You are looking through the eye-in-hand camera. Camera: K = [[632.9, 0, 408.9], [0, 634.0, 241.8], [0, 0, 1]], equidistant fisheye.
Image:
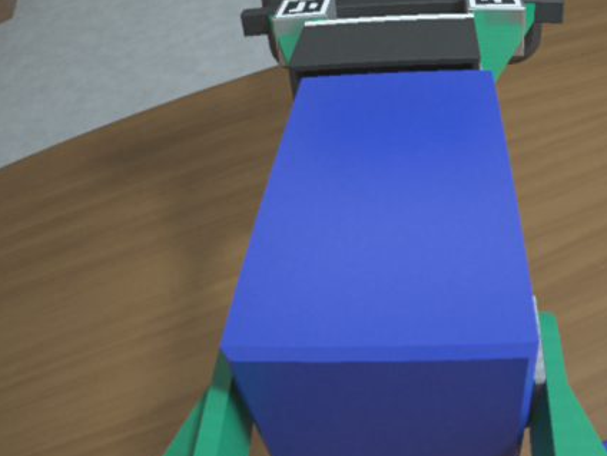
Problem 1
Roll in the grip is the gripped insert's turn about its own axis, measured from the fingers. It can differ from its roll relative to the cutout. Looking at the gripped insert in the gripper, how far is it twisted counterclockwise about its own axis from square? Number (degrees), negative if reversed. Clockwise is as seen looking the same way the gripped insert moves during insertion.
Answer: 4
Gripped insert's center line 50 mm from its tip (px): (392, 335)
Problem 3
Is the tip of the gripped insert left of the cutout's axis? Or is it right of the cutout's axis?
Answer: Right
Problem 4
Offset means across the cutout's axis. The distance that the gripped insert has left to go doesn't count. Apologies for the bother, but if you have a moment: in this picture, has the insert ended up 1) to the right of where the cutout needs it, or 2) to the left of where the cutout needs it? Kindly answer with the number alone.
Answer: 1
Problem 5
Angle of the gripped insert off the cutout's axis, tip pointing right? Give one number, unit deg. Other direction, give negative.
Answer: 0
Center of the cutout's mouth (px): (389, 140)
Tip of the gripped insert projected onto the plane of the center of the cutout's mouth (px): (403, 128)
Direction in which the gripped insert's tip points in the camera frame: [0.02, -0.67, 0.74]
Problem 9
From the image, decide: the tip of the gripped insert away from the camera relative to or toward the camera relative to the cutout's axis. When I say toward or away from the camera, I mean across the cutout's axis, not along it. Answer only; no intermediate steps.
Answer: Toward
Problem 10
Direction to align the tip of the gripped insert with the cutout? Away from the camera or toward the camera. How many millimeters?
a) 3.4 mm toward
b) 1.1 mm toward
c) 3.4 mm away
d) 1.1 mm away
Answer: c
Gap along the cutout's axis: 7.7 mm
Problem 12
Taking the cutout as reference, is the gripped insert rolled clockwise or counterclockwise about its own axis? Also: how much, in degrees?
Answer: 0°
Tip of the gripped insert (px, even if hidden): (401, 148)
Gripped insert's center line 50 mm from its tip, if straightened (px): (391, 335)
